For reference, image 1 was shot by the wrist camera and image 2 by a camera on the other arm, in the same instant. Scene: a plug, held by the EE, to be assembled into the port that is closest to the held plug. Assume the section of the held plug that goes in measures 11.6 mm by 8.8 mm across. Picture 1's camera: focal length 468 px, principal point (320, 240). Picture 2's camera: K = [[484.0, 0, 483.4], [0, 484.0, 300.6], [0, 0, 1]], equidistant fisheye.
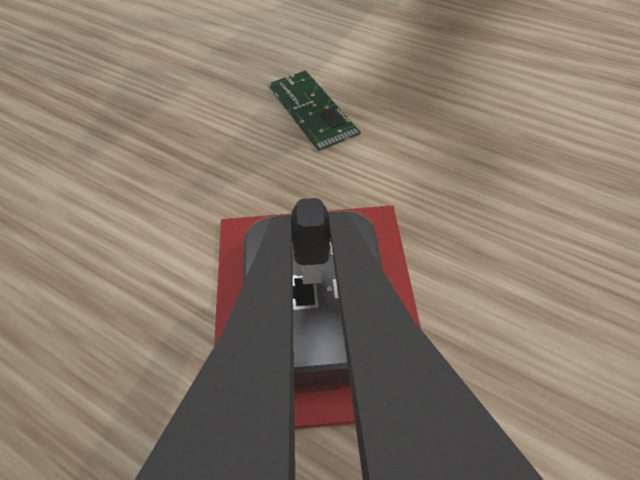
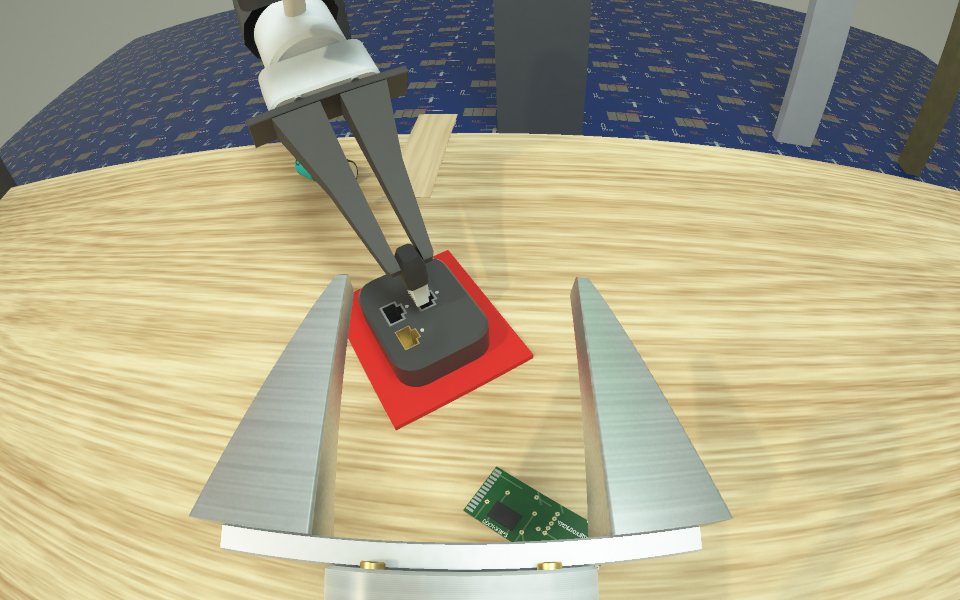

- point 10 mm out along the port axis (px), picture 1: (302, 277)

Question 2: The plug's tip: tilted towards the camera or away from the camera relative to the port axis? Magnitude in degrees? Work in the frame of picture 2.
away, 1°
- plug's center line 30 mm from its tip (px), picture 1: (310, 217)
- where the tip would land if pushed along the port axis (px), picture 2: (420, 306)
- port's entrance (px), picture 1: (304, 291)
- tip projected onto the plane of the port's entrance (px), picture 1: (312, 280)

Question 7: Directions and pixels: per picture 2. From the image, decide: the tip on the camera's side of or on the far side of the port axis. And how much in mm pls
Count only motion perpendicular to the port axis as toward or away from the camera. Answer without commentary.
camera's side, 4.9 mm

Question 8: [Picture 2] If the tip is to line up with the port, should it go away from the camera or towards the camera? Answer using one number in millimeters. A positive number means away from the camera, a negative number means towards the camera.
4.9
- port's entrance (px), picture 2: (422, 299)

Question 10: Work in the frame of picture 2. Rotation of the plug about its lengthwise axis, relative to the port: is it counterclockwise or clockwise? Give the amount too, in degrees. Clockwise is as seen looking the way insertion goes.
clockwise, 1°
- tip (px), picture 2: (418, 297)
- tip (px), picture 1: (311, 270)
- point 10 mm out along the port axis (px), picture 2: (420, 286)

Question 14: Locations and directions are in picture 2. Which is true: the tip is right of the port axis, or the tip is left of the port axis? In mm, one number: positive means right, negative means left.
-1.9
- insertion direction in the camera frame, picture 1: [0.03, 0.58, 0.81]

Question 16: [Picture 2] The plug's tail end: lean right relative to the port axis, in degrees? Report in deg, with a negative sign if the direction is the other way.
-2

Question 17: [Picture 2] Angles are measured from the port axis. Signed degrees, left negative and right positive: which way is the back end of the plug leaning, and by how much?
-2°
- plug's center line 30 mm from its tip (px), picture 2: (408, 256)
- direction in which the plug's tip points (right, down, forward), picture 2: [0.06, 0.63, 0.78]

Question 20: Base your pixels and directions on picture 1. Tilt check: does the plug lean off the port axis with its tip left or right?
left
